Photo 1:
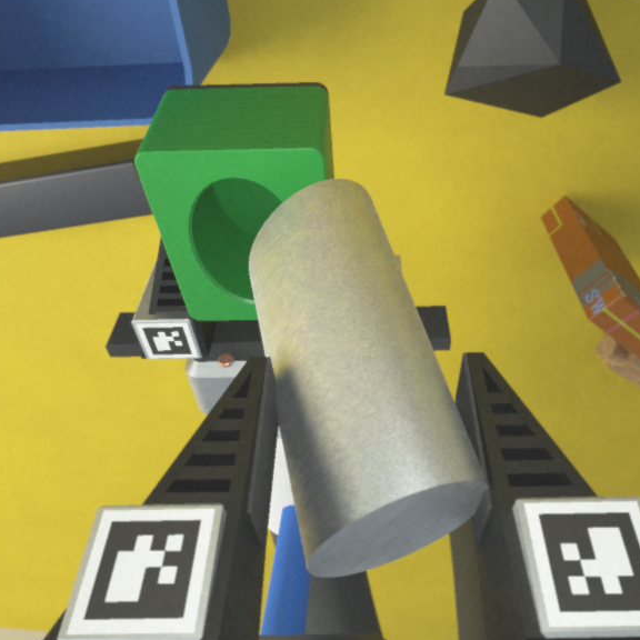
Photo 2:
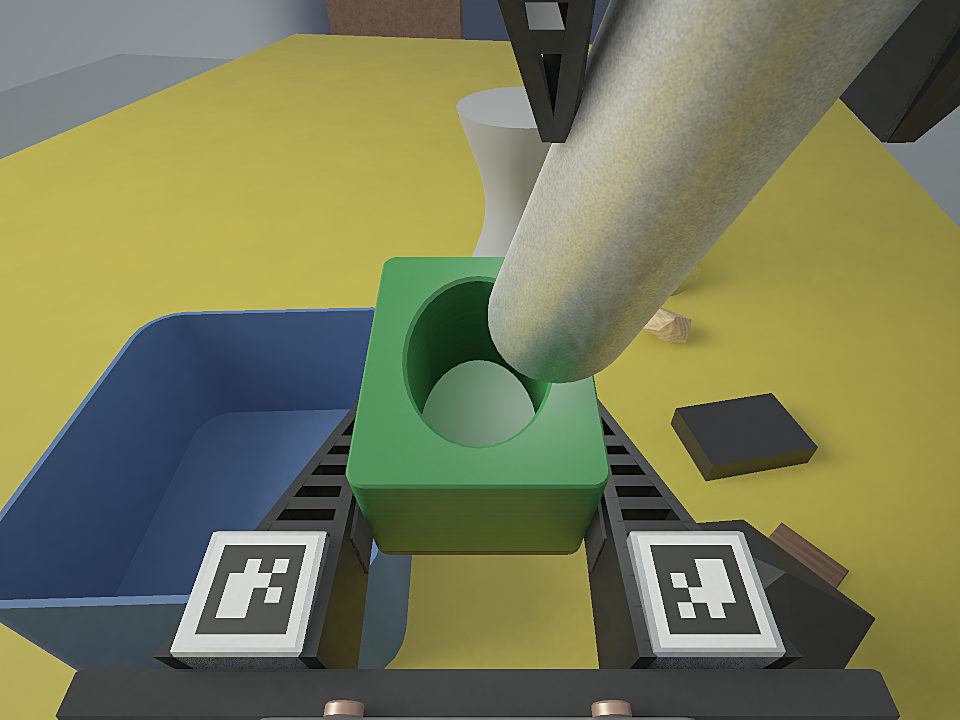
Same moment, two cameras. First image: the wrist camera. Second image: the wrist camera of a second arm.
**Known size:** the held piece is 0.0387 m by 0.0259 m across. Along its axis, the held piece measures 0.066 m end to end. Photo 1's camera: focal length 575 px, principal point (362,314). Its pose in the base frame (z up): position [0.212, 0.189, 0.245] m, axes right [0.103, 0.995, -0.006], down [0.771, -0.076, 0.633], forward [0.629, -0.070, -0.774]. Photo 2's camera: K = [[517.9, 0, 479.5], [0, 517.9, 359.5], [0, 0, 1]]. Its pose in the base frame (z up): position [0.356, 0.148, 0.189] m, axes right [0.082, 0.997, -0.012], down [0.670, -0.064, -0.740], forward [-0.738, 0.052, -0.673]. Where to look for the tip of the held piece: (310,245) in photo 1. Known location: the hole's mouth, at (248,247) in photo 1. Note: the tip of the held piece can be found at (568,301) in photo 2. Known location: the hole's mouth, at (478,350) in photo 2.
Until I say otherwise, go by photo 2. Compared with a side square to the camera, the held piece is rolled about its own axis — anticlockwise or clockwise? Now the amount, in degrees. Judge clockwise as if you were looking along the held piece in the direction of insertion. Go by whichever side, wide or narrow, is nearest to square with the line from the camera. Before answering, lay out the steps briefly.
Across its tip, its midline runs from (508,263) to (629,340)
Square to the camera, that would run from (507,265) to (630,338)
So it's rolled about 3° clockwise
Answer: clockwise, 3°
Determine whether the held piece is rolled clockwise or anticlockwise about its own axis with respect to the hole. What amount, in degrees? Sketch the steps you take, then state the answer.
Across its tip, its midline runs from (508,263) to (629,340)
Matched to the hole, that would run from (499,289) to (633,313)
So it's rolled about 31° clockwise
Answer: clockwise, 31°
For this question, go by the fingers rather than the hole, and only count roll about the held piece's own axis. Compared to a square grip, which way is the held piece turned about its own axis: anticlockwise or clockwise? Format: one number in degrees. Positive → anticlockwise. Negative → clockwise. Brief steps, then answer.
Across its tip, its midline runs from (508,263) to (629,340)
Square in the fingers, that would run from (499,289) to (633,312)
So it's rolled about 32° clockwise
Answer: -32
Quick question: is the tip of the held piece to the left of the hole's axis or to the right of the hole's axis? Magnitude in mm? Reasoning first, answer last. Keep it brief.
Tip at (568,301), hole at (478,350)
Gap along the axis ≈ 6.6 mm
Pushed straight in, it lands at (563,326)
Its miss has a component of 82.4 px to the right
Scale that way ≈ 5.41 px/mm
Offset = 82.4 / 5.41 = 15.2 mm
Answer: right, 15.2 mm
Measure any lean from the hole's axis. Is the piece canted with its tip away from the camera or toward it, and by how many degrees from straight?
Tip away from the camera, 4°
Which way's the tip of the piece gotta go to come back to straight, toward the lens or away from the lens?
Toward
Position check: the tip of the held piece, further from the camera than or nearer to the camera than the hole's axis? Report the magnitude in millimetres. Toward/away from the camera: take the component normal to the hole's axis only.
further, 7.9 mm
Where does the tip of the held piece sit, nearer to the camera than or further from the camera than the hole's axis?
further
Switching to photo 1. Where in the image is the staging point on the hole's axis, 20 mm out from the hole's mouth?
(236,307)
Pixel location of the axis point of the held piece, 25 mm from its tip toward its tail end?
(335,331)
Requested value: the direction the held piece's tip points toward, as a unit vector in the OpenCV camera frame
[-0.26, -0.77, 0.58]
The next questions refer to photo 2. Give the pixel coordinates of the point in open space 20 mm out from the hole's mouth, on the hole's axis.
(478,265)
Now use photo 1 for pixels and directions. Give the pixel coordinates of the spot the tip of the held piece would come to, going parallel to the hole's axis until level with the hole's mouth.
(312,226)
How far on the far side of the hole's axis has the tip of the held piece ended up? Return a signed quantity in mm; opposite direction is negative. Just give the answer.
-9.4
